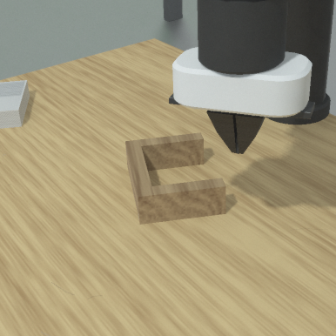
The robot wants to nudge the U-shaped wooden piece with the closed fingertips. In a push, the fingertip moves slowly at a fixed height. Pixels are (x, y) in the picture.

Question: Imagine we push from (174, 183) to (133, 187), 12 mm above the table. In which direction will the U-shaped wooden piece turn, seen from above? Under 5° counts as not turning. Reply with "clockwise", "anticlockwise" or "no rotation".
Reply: clockwise
